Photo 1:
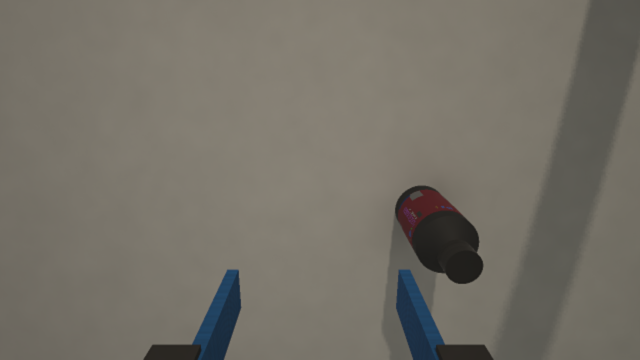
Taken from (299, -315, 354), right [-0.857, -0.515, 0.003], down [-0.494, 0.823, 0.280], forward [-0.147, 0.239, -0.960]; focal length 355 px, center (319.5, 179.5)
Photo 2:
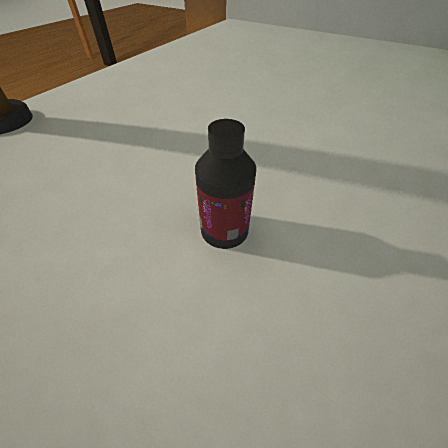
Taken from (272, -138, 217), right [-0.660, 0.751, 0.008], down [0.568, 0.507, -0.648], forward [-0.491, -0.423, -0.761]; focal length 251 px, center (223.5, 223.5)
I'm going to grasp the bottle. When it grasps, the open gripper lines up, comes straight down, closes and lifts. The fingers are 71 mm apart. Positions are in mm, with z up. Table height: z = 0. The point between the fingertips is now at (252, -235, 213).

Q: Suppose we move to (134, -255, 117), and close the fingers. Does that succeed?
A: Yes.

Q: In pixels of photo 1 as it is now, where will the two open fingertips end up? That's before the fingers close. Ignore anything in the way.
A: (419, 265) and (514, 265)
